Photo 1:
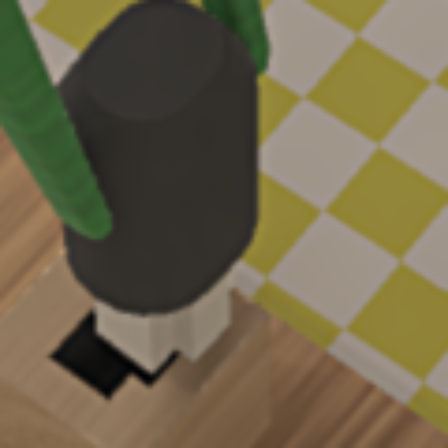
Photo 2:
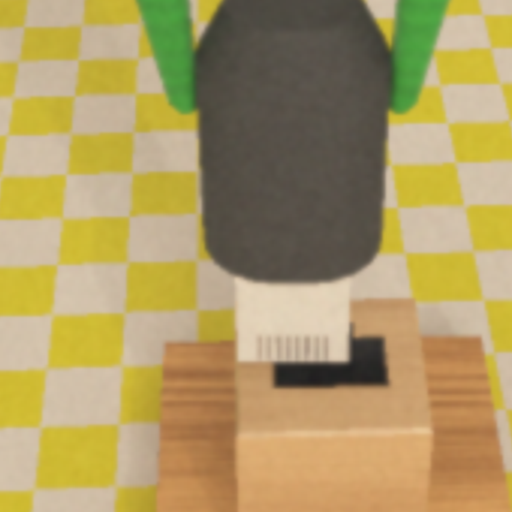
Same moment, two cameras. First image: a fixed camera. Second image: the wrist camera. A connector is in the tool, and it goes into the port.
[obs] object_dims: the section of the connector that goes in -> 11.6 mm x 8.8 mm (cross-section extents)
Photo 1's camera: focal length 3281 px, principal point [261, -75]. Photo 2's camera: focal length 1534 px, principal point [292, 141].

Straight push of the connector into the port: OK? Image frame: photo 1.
Not yet. Move the connector 4 mm left and 1 mm towards the camera. Then slide it straight in.
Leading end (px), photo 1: [166, 310]
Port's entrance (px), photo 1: [120, 331]
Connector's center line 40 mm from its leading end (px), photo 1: [154, 82]
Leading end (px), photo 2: [292, 339]
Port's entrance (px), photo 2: [329, 362]
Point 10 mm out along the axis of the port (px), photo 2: [331, 295]
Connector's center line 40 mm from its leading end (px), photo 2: [292, 35]
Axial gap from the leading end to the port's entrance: 1 mm
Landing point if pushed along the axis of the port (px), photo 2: [292, 346]
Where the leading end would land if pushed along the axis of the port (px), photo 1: [166, 316]
